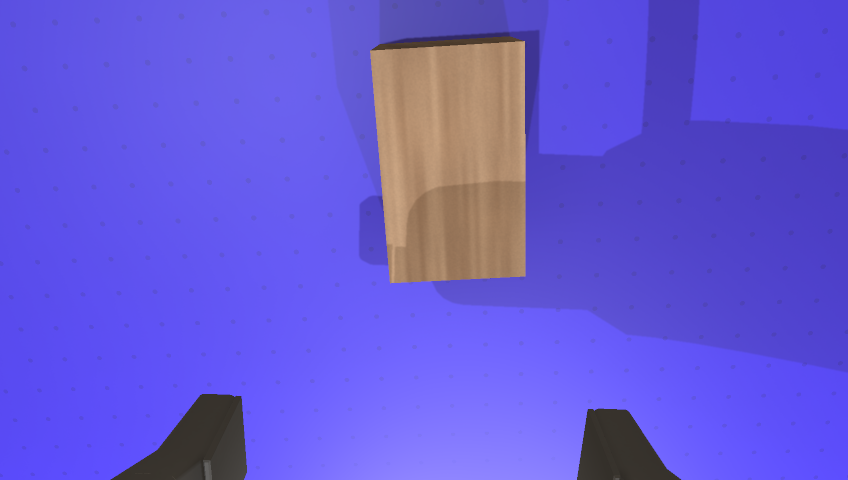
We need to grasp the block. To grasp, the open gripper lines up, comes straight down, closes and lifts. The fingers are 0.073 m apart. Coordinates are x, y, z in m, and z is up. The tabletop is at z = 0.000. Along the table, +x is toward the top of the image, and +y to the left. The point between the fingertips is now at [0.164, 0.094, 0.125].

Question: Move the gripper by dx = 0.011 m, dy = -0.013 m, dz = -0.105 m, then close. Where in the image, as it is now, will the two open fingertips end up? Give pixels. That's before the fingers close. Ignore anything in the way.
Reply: [356, 227] and [554, 235]

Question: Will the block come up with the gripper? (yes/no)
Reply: yes
